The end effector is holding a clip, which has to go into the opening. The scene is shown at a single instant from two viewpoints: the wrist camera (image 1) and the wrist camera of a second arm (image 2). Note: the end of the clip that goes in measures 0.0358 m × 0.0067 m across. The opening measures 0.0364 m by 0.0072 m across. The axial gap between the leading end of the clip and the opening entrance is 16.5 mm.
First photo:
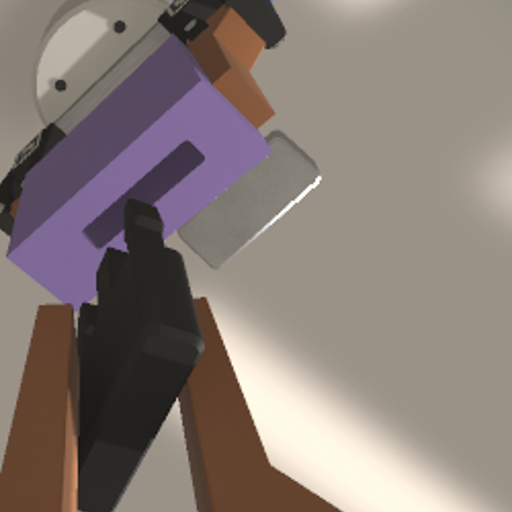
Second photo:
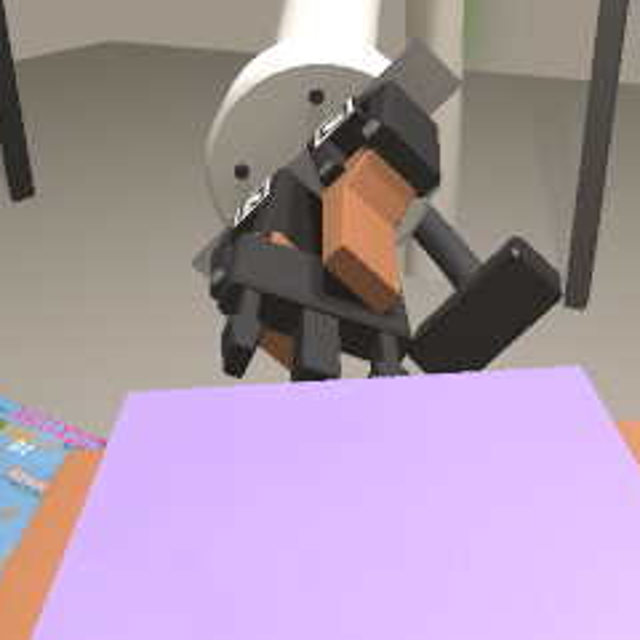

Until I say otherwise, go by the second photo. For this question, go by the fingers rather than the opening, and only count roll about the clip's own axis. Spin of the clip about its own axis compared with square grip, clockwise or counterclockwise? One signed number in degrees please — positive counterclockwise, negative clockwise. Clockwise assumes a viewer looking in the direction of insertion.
-24
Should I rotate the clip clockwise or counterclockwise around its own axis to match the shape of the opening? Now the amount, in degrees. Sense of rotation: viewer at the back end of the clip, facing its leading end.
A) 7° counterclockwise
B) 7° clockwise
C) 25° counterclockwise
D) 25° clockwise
D
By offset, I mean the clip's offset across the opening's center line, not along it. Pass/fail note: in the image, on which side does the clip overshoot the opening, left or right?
Left
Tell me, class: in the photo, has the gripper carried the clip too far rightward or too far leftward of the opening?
It has carried it too far leftward.
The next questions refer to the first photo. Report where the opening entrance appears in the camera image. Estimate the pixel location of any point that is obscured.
(141, 196)
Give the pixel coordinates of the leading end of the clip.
(116, 262)
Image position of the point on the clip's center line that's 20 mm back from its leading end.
(120, 327)
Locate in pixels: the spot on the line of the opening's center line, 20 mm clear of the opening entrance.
(148, 244)
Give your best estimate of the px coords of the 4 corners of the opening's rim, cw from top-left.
(78, 233), (186, 138), (207, 158), (99, 250)
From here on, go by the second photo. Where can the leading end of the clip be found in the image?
(315, 385)
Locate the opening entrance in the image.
(377, 448)
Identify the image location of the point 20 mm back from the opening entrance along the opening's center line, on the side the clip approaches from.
(368, 371)
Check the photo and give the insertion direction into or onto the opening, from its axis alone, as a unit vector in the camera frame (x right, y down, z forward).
[-0.02, 0.36, -0.93]
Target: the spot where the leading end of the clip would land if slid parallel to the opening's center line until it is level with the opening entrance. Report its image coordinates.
(315, 450)
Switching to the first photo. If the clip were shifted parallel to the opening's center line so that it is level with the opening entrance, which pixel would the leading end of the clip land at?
(113, 221)
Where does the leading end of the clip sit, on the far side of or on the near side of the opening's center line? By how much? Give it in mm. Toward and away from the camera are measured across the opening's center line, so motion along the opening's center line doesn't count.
far side, 6.2 mm
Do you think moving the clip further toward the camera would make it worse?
No
